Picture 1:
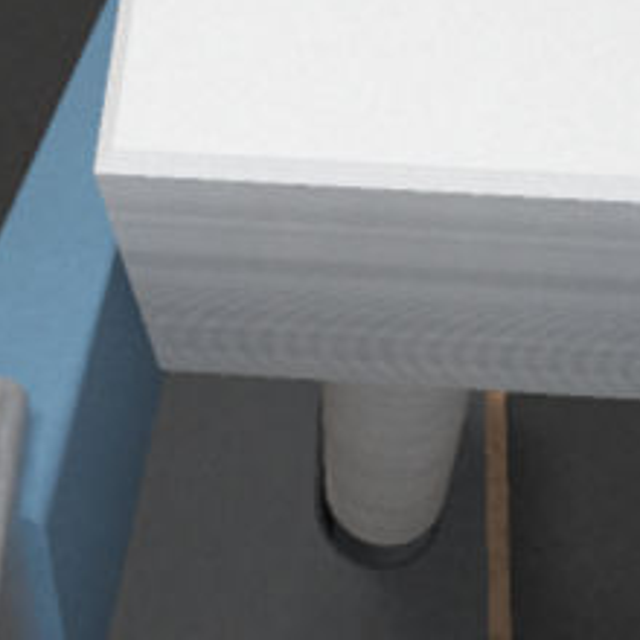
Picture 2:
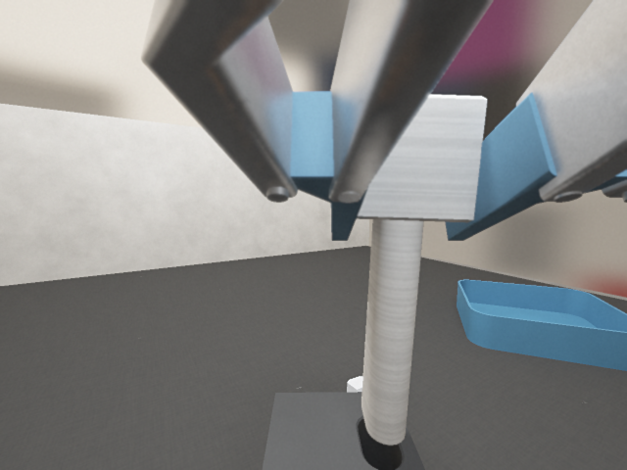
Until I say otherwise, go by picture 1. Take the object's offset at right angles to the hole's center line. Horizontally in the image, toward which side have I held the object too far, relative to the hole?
The right.
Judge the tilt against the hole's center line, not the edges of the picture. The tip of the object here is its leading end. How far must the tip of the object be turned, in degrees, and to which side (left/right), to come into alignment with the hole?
2 degrees, right
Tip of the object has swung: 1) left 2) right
1
